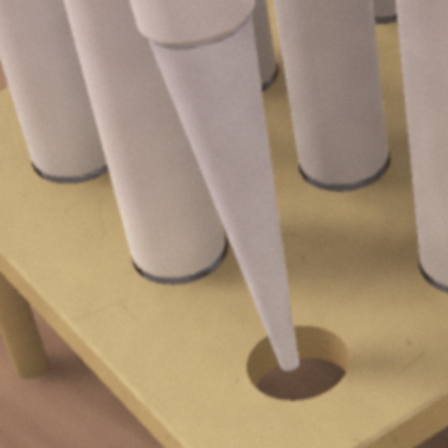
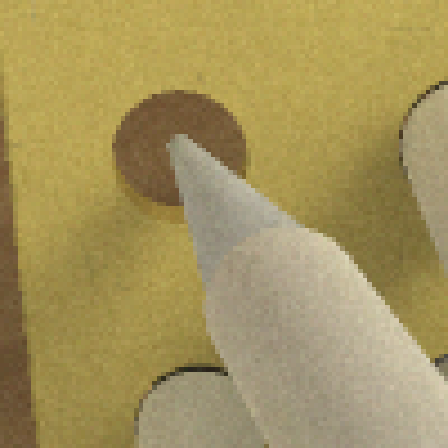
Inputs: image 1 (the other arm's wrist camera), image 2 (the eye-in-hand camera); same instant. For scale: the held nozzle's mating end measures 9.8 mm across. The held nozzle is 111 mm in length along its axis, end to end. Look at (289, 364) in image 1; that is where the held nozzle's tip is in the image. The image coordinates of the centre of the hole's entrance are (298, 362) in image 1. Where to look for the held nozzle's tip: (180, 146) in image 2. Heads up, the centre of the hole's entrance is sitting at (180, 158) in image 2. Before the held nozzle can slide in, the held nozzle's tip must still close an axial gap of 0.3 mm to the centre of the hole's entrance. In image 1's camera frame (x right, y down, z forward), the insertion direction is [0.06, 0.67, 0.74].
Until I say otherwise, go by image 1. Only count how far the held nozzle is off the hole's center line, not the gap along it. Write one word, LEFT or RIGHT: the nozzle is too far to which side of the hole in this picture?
LEFT

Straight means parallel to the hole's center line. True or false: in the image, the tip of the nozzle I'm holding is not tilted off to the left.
True

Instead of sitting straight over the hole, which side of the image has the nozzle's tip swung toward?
Right

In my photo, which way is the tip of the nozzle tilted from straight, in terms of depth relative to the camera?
Toward the camera

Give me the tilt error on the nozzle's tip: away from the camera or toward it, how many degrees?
Toward the camera, 8°
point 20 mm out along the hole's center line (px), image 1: (273, 223)
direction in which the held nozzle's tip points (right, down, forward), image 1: [0.15, 0.75, 0.65]
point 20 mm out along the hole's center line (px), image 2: (185, 227)
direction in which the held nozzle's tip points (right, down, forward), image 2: [-0.26, -0.43, 0.86]
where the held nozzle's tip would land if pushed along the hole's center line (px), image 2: (180, 145)
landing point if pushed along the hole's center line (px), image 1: (290, 366)
